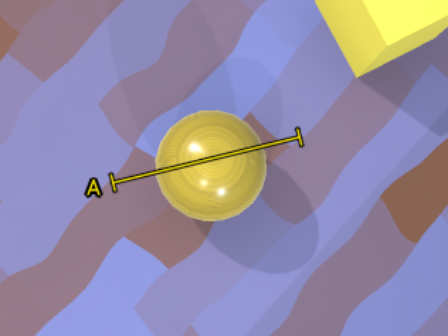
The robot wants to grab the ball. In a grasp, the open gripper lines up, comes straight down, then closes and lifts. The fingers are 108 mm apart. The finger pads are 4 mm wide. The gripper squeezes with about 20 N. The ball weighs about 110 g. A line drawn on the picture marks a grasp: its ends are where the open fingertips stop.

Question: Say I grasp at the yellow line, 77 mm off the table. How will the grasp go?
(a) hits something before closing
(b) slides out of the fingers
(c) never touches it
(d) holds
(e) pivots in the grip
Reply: c
